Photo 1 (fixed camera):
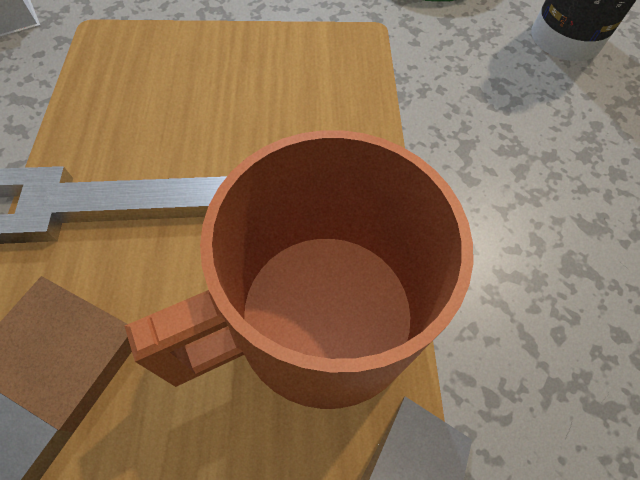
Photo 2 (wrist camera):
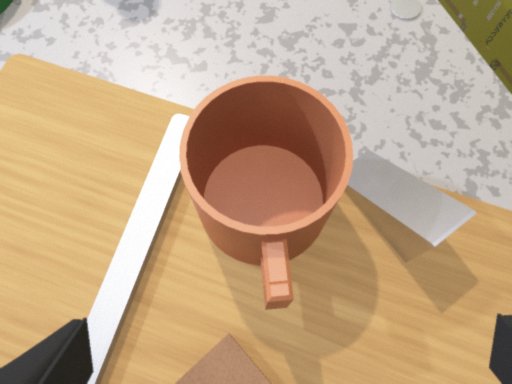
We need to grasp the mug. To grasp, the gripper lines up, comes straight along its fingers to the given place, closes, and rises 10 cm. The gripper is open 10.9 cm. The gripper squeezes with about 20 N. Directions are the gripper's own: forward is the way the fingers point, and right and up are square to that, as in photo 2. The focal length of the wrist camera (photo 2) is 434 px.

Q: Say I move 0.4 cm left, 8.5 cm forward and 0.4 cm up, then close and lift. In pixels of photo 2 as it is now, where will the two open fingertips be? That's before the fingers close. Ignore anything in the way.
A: (148, 224) and (387, 222)

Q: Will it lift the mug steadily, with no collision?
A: No.
